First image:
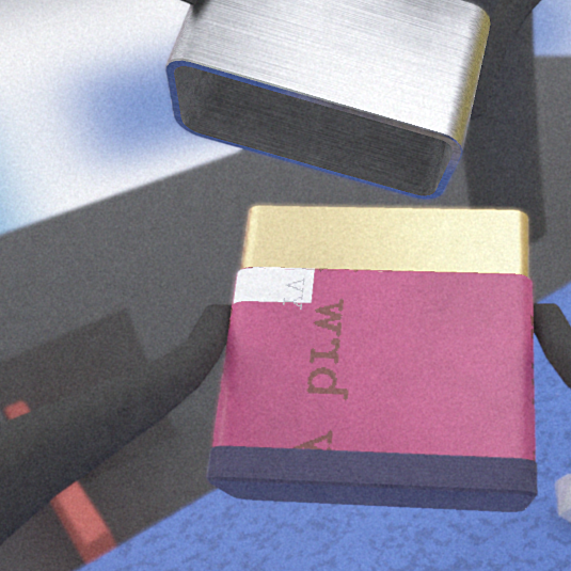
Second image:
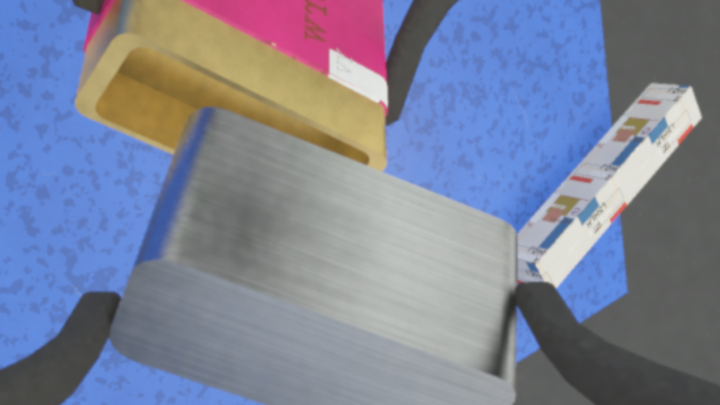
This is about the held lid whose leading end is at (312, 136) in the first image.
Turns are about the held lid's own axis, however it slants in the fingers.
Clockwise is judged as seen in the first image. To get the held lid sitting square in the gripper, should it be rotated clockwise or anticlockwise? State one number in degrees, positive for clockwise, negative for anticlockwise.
22
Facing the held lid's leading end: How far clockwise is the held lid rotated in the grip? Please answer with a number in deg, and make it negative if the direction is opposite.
-22
